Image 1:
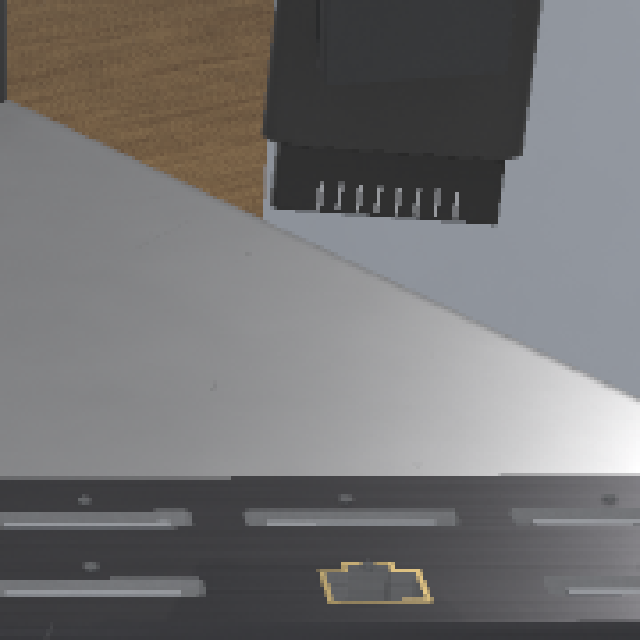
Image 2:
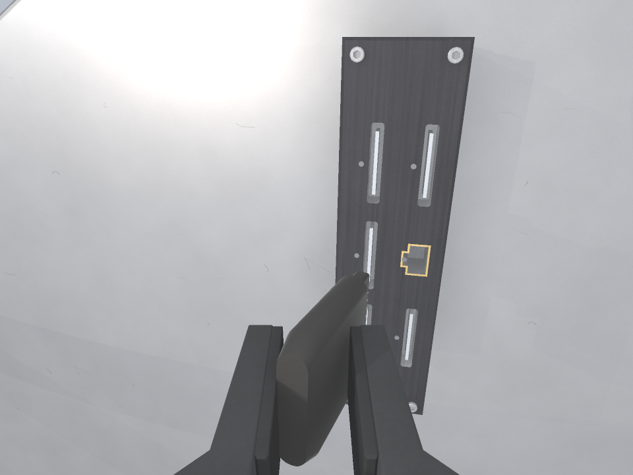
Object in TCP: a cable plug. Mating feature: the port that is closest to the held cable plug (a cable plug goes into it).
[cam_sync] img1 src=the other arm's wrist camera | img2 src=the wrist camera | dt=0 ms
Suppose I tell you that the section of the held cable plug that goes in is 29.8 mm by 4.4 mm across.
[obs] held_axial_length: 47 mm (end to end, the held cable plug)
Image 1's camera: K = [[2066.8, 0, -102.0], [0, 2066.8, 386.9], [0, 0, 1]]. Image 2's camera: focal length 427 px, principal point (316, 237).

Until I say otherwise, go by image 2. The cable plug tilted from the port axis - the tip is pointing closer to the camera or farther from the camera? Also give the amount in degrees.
farther, 4°
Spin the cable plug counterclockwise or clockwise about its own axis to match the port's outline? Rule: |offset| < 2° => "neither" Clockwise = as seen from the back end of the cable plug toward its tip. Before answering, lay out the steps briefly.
Across its tip, its midline runs from (352, 315) to (366, 318)
Matched to the port, that would run from (352, 315) to (366, 318)
So it's rolled about 0°
So: neither
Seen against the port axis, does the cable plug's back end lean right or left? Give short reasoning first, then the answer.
Tip at (359, 316)
30 mm back along its center line: (321, 369)
If it were straight, that would be at (348, 384)
The difference has a component of 28.9 px left
At about 4.1 px/mm, that's 28.9 / 4.1 = 7.0 mm
Its back end leans asin(7.0 / 30) = 13° that way, so its tip points right
So: left
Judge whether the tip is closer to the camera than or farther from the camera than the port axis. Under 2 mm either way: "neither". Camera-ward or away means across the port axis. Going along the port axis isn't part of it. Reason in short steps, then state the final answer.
Image 2: tip at (359, 316), port at (369, 256)
Image 1: tip at (382, 215), port at (351, 517)
Let g be the gap along the axis, d the offset away from image 2's camera, and s the offset to the right in image 2
s ≈ -0.1 mm
In image 2 it looks 18.8 mm out along the axis: 0.43 g + 0.9 d = 18.8
In image 1 it looks 40.4 mm out along the axis: 0.88 g - 0.05 d - 0.47 s = 40.4
Solving: g = 45.8 mm, d = -1.0 mm
So: neither
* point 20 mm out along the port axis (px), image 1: (361, 391)
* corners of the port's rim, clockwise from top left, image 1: (242, 510), (455, 509), (462, 525), (246, 526)
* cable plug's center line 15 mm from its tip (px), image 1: (396, 102)
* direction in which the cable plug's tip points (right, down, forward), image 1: [-0.07, 0.98, 0.21]
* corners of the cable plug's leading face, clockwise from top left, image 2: (355, 270), (369, 273), (363, 360), (350, 356)
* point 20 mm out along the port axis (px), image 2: (365, 279)
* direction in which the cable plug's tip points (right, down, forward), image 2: [0.40, -0.28, 0.87]
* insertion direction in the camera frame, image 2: [0.18, -0.38, 0.91]
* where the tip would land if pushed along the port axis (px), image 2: (369, 254)
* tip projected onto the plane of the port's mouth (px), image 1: (358, 517)
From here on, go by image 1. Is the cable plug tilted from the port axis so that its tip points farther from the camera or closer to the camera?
closer
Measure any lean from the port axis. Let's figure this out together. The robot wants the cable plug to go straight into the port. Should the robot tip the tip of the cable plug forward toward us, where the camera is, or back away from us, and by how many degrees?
Back away from us, 14 degrees.
